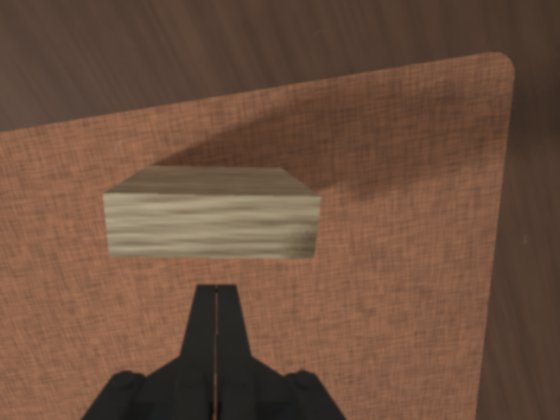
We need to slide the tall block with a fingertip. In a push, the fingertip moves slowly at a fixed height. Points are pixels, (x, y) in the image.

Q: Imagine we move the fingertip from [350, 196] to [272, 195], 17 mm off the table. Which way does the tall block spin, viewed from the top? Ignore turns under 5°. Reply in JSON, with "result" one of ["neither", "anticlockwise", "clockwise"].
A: {"result": "neither"}
